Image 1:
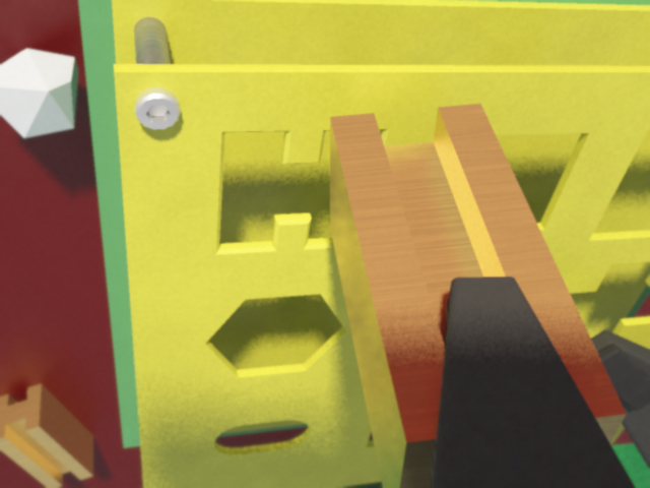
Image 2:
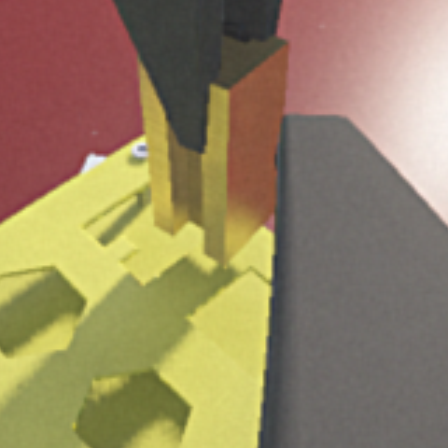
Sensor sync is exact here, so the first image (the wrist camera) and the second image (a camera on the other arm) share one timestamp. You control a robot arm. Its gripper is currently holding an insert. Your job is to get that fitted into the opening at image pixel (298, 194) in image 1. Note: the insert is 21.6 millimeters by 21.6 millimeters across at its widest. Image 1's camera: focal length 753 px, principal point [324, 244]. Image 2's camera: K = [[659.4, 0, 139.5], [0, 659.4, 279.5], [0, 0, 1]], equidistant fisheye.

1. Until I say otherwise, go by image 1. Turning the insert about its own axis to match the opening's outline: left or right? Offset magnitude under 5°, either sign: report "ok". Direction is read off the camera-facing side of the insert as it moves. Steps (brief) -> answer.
Across its tip, its midline runs from [329, 175] to [470, 161]
Matched to the opening, that would run from [330, 167] to [468, 169]
So it's rolled about 8° left
So: right

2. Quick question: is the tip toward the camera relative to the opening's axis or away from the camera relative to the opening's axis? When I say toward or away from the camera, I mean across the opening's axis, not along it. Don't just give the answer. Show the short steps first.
Image 1: tip at [400, 168], opening at [298, 194]
Image 2: tip at [215, 219], opening at [147, 228]
Let g be the gap along the axis, d the offset away from image 1's camera, and s the offset to the right in image 1
s ≈ 16.5 mm
In image 1 it looks 0.3 mm out along the axis: 0.69 g + 0.73 d - 0.07 s = 0.3
In image 2 it looks 2.0 mm out along the axis: 0.64 g - 0.69 d - 0.34 s = 2.0
Solving: g = 7.0 mm, d = -4.6 mm
So: toward

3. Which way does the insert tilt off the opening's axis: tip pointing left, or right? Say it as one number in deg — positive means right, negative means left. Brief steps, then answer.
Tip at [400, 168]
20 mm back along its center line: [431, 266]
If it were straight, that would be at [442, 264]
The difference has a component of 10.7 px left
At about 7.57 px/mm, that's 10.7 / 7.57 = 1.4 mm
Its back end leans asin(1.4 / 20) = 4° that way, so its tip points right
So: 4

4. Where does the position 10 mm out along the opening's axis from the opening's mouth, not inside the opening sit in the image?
[310, 237]

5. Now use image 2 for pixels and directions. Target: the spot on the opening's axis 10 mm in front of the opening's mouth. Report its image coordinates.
[147, 202]

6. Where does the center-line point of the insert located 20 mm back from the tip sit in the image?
[215, 159]

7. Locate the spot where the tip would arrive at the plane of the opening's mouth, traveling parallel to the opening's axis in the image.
[213, 236]

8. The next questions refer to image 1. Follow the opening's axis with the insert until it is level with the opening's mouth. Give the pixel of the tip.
[388, 140]
